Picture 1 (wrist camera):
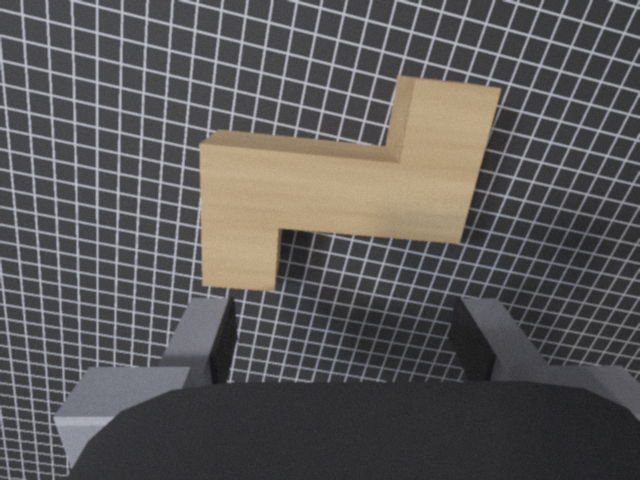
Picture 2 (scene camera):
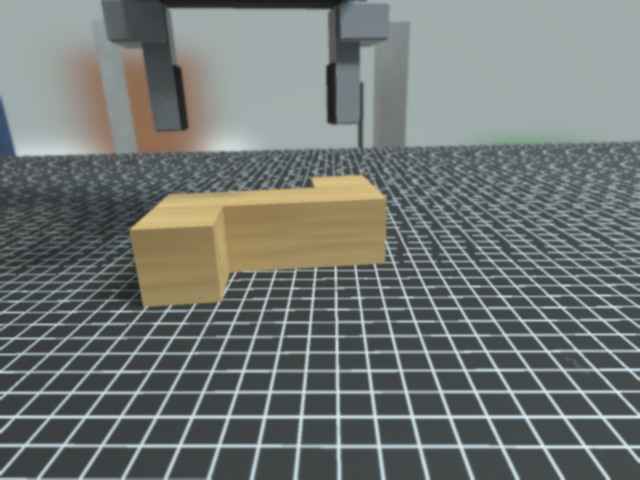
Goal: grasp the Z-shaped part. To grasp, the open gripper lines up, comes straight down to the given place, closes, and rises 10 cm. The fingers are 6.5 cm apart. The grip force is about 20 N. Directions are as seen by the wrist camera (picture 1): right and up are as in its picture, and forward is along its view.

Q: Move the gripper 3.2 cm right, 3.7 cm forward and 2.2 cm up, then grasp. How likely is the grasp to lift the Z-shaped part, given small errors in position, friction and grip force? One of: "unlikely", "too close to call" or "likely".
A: unlikely

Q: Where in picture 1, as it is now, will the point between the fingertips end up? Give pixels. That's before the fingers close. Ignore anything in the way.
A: (419, 242)

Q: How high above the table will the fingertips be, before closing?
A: 1.1 cm

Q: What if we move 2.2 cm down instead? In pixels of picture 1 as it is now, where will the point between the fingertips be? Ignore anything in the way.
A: (344, 391)

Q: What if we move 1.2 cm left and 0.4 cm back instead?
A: (304, 320)

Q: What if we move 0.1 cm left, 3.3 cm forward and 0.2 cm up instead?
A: (336, 296)

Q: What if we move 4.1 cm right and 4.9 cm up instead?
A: (478, 155)

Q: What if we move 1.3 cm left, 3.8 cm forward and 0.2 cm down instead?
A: (305, 303)

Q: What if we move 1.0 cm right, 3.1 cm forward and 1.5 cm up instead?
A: (366, 263)
